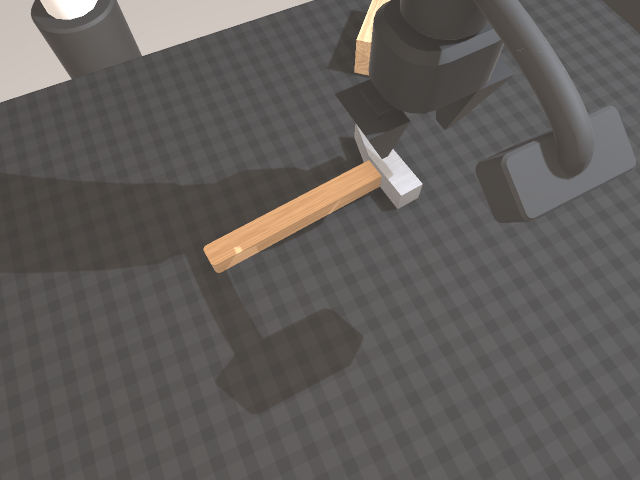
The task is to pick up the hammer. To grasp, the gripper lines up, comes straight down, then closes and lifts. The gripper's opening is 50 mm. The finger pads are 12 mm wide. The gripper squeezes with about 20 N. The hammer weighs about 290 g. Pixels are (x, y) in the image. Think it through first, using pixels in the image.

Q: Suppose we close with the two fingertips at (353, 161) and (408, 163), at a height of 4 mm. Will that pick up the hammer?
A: Way in: clear.
The fingers overlap it by 18 mm from their tips.
Width at the pads: 35 mm
Once gripped, the pads press on it about 10° from head-on.
Weight: about 290 g
Center of mass: (377, 173), 16 mm horizontally from the middle of where it's gripped
The pads can hold that.
Answer: Yes.
